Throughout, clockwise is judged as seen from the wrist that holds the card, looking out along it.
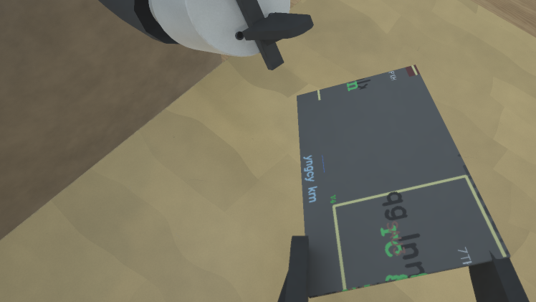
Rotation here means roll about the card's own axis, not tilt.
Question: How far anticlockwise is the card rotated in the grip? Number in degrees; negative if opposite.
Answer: 15
